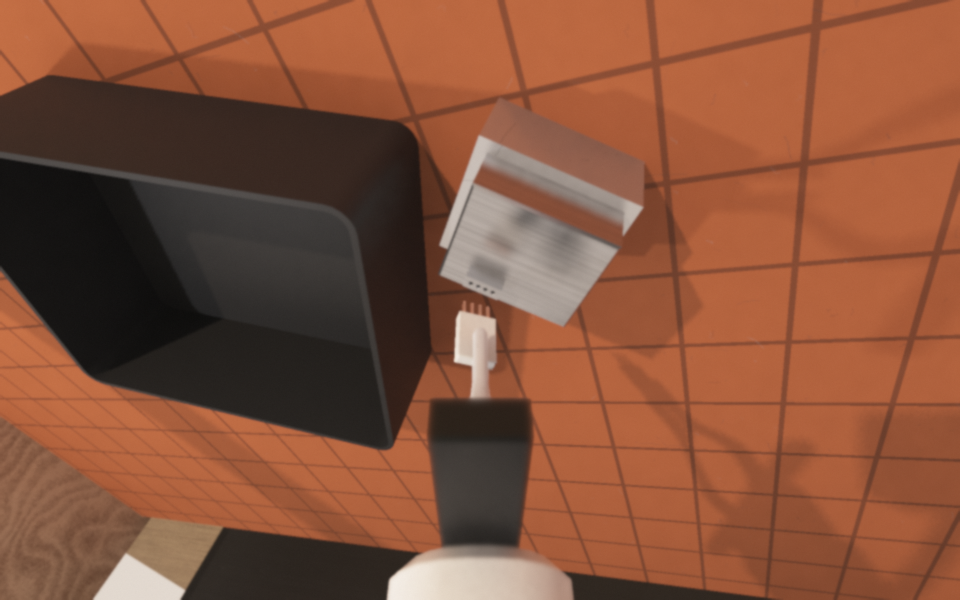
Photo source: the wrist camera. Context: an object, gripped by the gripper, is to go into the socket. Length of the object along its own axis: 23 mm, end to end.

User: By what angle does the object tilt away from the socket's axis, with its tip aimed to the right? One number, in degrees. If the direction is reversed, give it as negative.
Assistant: -13
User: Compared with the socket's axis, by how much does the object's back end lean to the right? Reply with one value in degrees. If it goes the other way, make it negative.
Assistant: 13
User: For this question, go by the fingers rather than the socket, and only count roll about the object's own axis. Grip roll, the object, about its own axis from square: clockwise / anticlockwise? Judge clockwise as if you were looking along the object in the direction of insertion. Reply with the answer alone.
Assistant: clockwise
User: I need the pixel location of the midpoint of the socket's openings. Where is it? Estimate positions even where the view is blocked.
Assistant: [481, 288]
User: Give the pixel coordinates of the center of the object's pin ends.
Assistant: [476, 304]
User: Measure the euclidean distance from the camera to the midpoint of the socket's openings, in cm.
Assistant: 16.6 cm
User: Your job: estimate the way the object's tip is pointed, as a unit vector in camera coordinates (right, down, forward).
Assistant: [0.00, -0.69, 0.73]
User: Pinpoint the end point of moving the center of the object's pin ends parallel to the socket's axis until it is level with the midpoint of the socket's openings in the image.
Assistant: [481, 288]
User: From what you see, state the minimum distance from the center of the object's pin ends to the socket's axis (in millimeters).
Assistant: 0.1 mm
